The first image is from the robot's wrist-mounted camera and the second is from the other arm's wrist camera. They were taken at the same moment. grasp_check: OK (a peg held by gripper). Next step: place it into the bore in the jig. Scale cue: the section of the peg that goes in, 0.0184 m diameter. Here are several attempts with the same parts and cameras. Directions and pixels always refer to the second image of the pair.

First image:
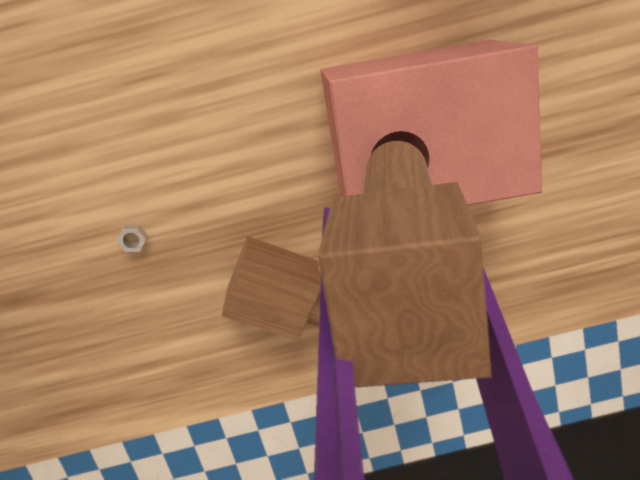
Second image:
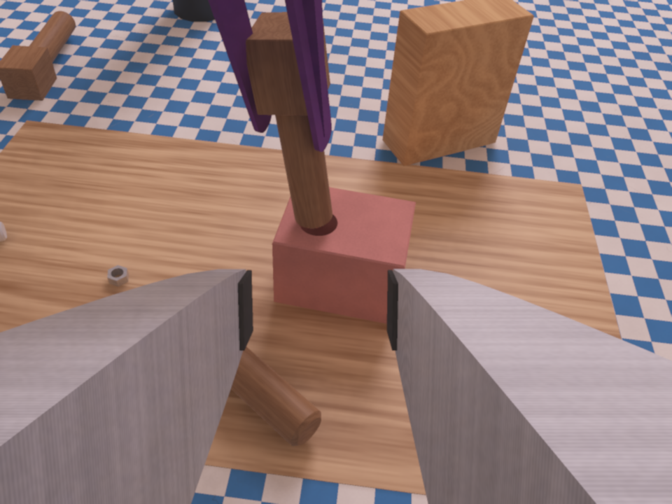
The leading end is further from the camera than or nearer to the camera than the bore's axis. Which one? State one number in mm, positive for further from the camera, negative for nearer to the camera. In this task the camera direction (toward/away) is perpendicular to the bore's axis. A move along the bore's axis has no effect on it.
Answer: -1.0
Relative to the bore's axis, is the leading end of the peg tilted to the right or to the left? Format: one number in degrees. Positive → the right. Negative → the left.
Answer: 8.8
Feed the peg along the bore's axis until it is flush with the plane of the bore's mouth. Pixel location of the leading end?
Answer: [314, 223]
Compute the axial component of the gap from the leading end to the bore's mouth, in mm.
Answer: 3.4

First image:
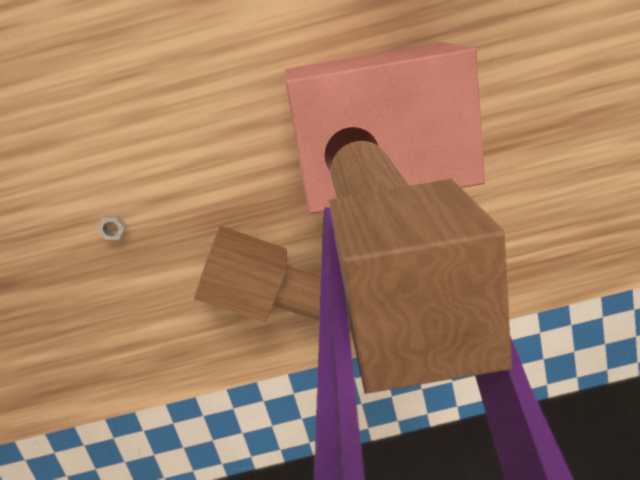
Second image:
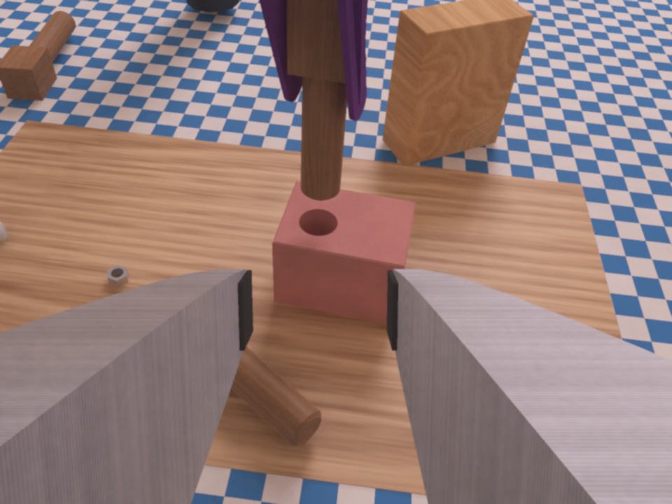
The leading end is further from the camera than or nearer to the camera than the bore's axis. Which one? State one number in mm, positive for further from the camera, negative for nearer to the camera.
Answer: 0.1
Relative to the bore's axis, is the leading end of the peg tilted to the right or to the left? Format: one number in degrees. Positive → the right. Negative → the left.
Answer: 0.0
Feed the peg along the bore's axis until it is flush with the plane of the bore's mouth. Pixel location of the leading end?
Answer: [318, 222]
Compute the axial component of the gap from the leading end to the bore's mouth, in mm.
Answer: 20.4

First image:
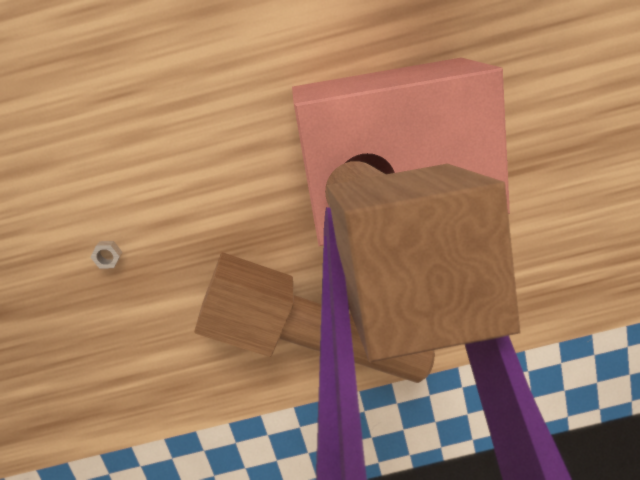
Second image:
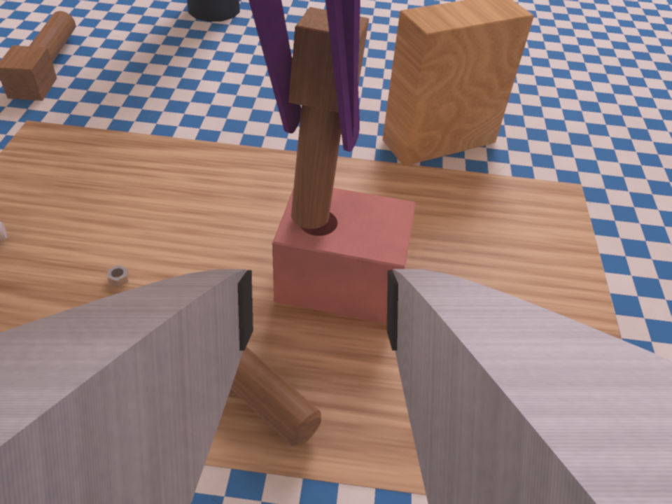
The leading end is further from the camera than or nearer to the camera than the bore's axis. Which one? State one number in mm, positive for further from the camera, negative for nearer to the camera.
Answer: -0.3
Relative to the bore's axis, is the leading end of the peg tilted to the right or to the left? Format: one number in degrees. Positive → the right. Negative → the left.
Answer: -4.0
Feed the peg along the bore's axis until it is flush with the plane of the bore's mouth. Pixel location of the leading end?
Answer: [309, 222]
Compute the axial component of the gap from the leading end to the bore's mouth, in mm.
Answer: 1.7

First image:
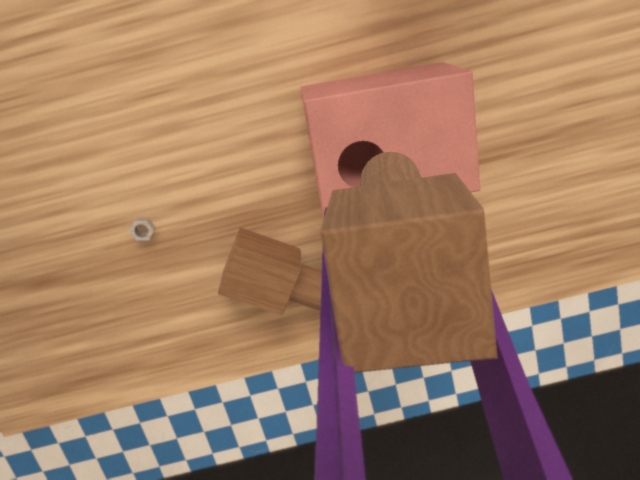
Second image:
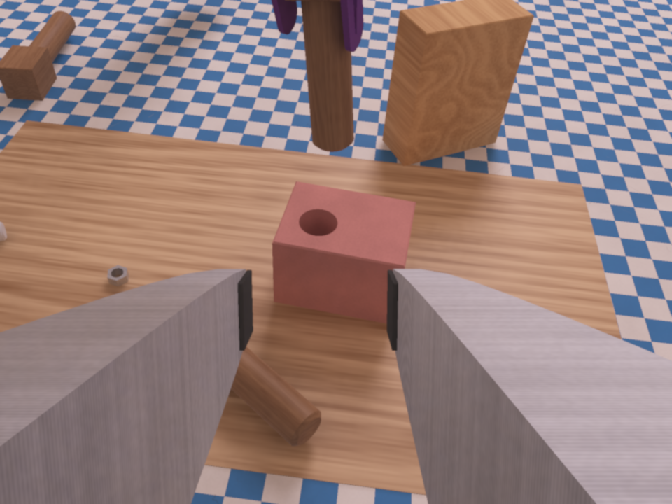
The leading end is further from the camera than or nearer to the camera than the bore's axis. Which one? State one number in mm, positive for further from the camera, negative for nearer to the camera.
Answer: 4.6
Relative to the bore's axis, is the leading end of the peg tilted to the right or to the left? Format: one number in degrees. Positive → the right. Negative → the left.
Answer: 6.0
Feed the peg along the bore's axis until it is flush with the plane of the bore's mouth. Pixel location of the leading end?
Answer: [328, 216]
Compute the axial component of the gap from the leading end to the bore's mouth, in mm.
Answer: 44.0
